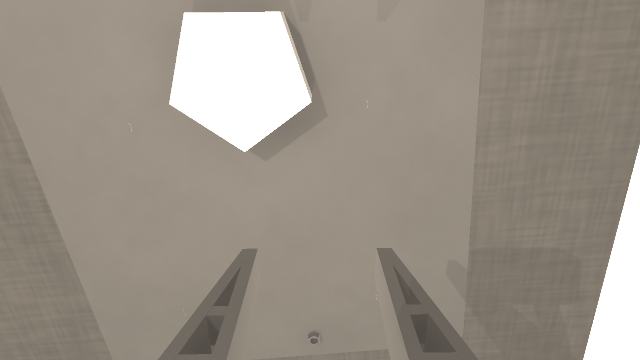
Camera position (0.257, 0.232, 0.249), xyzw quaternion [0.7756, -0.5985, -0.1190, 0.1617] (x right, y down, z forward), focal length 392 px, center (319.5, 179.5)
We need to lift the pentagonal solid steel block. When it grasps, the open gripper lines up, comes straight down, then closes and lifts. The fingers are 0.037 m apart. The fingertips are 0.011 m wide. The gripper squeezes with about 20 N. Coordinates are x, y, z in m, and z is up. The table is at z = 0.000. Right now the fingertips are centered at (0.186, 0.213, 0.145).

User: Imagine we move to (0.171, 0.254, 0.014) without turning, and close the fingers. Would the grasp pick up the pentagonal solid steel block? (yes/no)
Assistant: no

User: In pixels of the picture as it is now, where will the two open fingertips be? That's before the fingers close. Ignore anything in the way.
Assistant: (217, 146) and (276, 146)

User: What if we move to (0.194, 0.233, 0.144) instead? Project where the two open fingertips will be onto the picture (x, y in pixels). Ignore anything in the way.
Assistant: (202, 226) and (322, 225)

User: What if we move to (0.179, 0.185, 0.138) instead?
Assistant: (335, 285) and (442, 284)

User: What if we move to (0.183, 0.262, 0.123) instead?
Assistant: (130, 205) and (233, 205)
